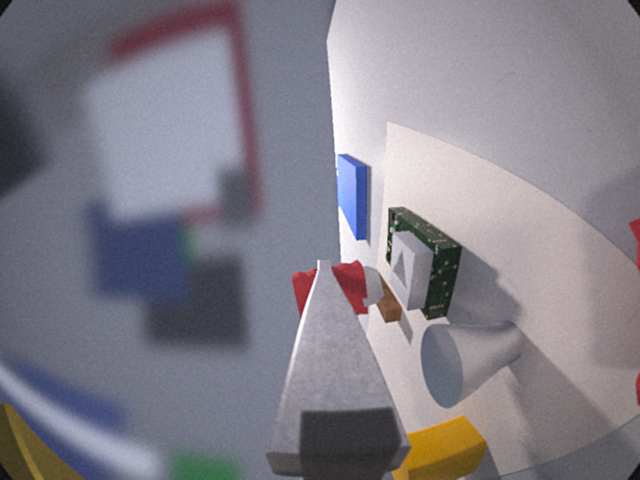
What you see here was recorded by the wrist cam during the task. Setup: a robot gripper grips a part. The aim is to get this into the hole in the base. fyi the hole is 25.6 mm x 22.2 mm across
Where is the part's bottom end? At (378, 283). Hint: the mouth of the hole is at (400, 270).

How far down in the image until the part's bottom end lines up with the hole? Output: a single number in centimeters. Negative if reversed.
-0.6
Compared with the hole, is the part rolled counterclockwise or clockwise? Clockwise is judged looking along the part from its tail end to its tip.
counterclockwise
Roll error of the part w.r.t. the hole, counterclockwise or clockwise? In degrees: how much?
counterclockwise, 8°
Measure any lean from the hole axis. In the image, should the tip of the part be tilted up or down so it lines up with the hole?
down
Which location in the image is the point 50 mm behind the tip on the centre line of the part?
(301, 300)
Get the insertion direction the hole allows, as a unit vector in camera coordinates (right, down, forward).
[0.99, -0.09, 0.05]
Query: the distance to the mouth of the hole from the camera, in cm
16.0 cm
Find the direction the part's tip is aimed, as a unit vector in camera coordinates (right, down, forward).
[0.98, -0.19, 0.10]
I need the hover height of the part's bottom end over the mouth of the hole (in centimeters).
1.5 cm
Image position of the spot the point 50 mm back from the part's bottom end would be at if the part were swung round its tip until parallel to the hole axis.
(300, 291)
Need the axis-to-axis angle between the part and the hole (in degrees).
7°
